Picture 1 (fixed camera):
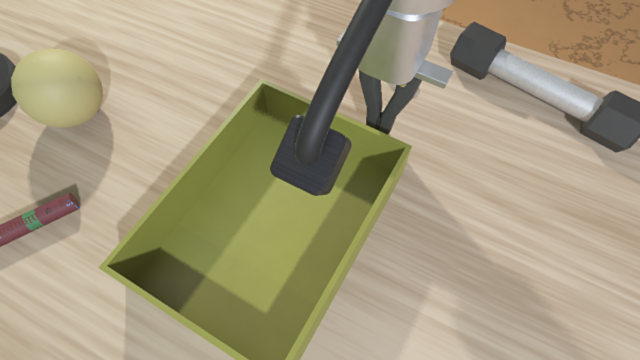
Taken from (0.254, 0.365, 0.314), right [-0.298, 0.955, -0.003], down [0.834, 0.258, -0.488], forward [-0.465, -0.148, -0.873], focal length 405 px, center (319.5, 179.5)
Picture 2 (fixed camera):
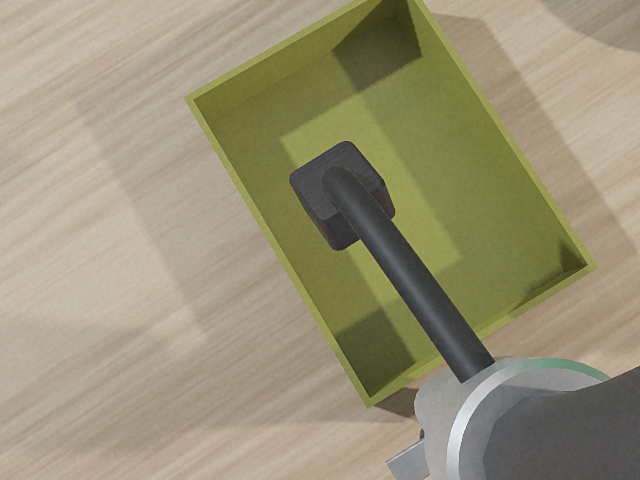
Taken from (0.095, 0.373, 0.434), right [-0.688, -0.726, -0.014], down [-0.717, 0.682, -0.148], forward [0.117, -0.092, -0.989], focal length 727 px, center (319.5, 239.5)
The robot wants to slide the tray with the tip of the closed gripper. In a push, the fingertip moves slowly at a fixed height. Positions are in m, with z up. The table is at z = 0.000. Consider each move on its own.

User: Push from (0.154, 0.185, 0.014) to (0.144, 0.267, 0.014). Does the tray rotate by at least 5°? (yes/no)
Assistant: no

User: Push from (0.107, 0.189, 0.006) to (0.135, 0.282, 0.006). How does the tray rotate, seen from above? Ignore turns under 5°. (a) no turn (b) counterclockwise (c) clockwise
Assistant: a

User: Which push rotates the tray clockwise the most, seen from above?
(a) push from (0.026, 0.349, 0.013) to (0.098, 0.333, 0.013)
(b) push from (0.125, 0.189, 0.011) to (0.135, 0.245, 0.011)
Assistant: (a)

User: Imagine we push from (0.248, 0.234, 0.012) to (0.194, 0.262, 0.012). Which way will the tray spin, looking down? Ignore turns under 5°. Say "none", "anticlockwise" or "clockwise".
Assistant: none

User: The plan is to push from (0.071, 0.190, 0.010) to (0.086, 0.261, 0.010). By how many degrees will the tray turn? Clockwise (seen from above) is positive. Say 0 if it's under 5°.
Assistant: 16
